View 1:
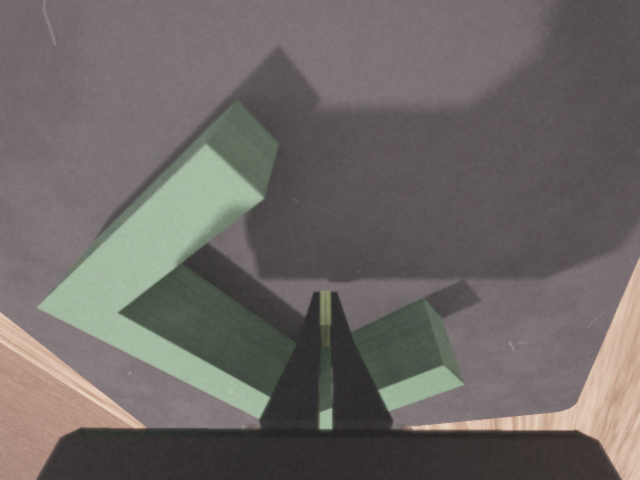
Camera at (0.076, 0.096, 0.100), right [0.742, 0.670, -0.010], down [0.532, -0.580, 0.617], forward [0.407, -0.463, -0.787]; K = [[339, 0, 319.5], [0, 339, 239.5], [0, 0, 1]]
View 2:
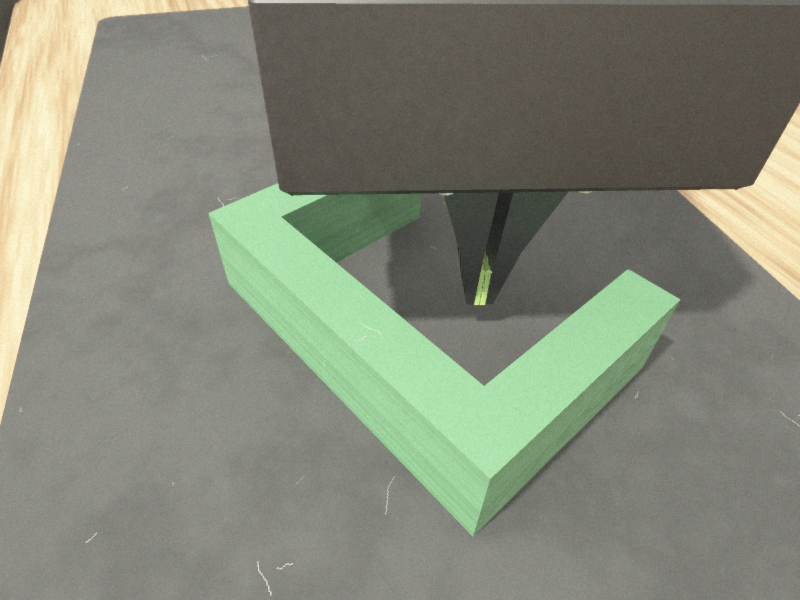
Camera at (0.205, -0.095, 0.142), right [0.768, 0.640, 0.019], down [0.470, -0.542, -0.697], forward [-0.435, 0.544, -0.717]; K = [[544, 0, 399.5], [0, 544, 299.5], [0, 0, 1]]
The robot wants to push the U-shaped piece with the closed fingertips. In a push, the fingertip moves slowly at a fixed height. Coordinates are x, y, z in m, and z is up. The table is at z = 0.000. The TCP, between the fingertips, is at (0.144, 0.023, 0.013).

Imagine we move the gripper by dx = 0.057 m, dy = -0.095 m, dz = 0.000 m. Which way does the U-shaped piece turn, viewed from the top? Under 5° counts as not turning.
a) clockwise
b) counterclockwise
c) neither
a

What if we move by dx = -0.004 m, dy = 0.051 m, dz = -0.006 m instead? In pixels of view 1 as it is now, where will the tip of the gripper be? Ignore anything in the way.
(424, 205)

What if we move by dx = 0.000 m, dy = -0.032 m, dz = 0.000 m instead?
(274, 339)
